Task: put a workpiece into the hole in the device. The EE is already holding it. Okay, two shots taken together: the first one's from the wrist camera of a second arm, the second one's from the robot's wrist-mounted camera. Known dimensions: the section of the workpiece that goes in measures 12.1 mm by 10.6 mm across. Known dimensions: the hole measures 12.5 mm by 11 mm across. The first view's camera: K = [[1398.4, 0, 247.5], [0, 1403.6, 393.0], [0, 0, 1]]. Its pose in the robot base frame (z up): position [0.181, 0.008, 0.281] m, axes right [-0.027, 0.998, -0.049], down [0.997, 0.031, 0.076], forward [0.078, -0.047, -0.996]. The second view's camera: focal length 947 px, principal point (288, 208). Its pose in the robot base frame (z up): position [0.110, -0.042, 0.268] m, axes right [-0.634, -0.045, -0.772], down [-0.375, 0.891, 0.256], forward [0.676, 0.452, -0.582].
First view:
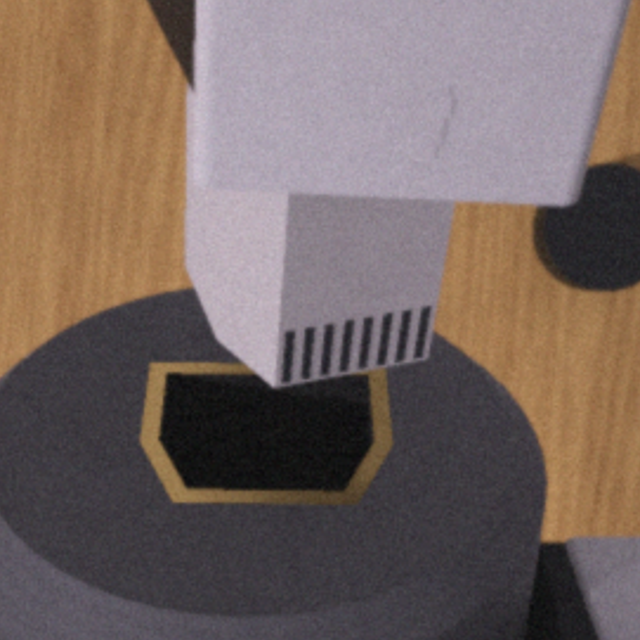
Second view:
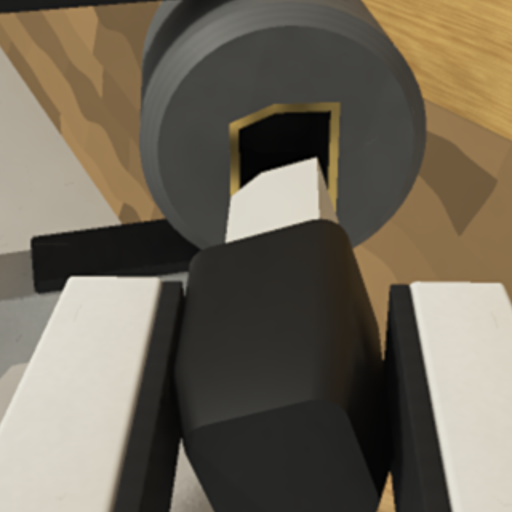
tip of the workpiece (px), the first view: (318, 311)
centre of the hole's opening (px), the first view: (266, 429)
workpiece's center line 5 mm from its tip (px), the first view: (325, 238)
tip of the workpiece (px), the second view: (287, 214)
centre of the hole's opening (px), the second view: (284, 160)
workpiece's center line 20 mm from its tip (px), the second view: (285, 319)
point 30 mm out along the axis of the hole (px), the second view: (323, 293)
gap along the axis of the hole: 9 mm
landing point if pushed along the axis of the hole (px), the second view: (278, 181)
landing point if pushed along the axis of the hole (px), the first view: (314, 437)
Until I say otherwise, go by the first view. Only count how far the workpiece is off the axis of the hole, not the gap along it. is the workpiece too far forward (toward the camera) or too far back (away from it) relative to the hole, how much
too far forward, 1 mm
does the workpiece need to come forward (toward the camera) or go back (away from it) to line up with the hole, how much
back, 1 mm
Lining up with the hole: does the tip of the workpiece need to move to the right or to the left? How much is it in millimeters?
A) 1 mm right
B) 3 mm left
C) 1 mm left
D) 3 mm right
B
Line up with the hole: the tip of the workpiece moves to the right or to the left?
left
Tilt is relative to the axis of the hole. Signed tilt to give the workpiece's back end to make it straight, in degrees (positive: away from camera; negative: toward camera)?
+8°
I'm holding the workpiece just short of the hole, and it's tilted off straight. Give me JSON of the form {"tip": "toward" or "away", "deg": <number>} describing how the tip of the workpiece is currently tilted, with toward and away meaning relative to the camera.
{"tip": "away", "deg": 8}
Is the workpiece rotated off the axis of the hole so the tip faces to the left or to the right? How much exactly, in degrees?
3° left
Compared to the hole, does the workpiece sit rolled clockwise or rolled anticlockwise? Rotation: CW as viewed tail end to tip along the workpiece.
anticlockwise
